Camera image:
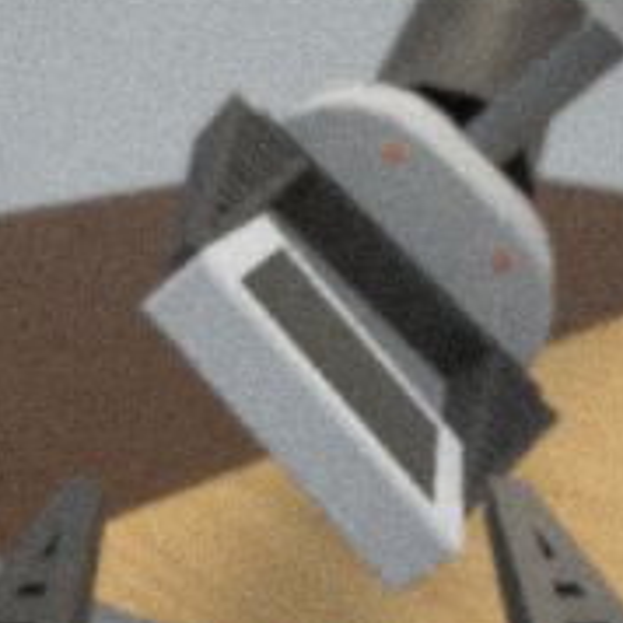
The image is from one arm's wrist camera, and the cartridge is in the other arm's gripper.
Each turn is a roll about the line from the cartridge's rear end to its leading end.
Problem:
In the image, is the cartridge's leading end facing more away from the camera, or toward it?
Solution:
Toward

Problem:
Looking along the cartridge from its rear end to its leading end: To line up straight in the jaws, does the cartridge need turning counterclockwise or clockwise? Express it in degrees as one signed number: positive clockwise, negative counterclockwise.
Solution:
4
